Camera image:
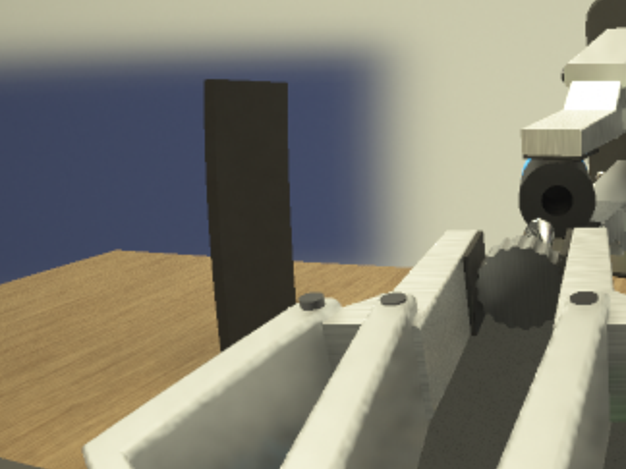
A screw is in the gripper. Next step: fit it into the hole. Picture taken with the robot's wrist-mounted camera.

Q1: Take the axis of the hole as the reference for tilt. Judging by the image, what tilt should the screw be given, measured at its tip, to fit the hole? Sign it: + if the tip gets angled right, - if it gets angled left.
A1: -6°
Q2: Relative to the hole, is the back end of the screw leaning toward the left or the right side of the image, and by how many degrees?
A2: Toward the left side, 6 degrees
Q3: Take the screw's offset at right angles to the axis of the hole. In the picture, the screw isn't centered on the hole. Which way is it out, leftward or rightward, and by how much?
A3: Leftward, 5 mm
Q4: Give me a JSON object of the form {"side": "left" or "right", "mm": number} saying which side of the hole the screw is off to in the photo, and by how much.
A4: {"side": "left", "mm": 5}
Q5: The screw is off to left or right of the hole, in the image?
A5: Left
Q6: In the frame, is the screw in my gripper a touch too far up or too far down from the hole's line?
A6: down
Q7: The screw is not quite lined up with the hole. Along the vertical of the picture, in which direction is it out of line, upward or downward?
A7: Downward
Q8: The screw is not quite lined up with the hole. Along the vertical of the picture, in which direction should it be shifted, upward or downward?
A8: Upward
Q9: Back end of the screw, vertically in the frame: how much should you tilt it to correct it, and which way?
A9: 3°, up
